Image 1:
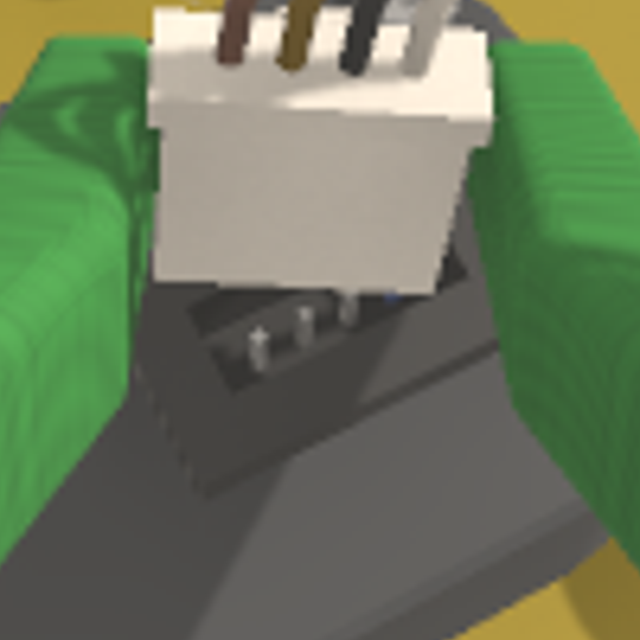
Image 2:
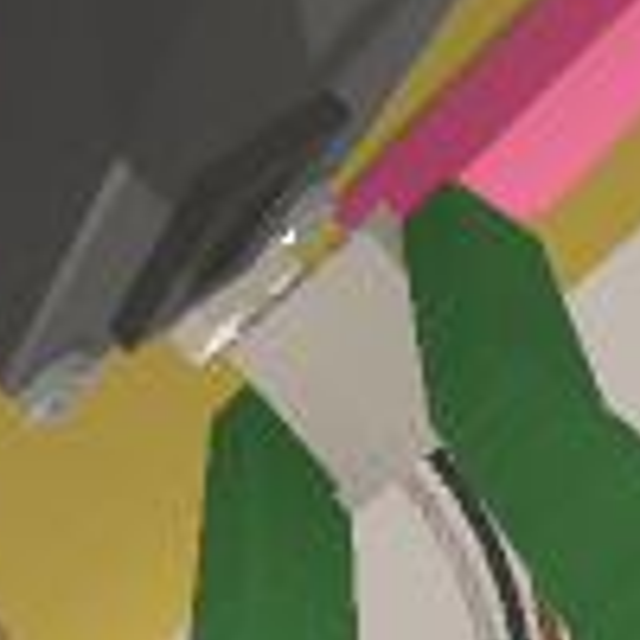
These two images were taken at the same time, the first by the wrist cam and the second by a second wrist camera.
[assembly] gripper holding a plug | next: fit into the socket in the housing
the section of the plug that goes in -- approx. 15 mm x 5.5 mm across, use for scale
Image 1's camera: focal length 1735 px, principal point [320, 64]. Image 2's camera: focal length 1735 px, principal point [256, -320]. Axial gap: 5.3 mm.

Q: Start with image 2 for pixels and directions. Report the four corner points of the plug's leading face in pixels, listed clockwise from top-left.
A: [246, 319], [381, 198], [363, 225], [223, 350]
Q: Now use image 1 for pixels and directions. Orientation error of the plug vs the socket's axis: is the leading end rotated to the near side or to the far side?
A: Near side
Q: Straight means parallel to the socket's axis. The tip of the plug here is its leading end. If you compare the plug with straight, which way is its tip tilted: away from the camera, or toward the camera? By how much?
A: Toward the camera, 14 degrees
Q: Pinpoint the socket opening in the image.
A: [328, 291]
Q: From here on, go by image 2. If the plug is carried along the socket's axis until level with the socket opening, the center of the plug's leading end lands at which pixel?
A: [257, 218]
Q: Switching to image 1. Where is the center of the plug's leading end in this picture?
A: [293, 249]
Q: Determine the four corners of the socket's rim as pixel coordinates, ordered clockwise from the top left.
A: [185, 307], [419, 194], [470, 276], [231, 395]
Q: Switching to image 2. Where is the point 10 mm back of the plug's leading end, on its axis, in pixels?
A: [396, 380]
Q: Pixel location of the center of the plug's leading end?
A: [302, 274]
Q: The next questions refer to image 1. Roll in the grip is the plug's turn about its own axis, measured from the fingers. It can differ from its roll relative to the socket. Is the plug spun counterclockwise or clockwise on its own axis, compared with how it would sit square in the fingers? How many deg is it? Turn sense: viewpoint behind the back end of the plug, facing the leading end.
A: 1 degree counterclockwise
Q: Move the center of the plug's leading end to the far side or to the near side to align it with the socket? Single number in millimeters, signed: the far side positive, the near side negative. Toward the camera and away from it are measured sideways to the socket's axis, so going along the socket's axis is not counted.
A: -0.1
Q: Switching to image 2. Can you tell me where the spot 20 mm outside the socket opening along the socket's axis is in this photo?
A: [417, 460]
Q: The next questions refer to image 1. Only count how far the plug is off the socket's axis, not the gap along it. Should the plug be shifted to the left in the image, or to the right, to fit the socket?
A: It should be shifted to the right.
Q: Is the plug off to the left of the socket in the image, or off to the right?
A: It's off to the left.
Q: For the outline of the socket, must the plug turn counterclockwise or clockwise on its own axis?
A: Counterclockwise
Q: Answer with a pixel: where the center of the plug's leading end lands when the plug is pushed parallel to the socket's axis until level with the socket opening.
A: [292, 288]
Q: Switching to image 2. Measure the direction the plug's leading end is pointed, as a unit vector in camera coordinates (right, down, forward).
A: [-0.68, -0.72, 0.17]
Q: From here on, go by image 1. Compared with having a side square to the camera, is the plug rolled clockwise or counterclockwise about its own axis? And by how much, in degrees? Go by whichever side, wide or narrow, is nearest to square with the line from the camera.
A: 7 degrees counterclockwise
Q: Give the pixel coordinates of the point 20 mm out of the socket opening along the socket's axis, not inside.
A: [342, 125]
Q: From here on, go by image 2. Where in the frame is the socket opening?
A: [239, 237]
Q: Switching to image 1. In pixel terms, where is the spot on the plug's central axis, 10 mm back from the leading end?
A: [312, 128]
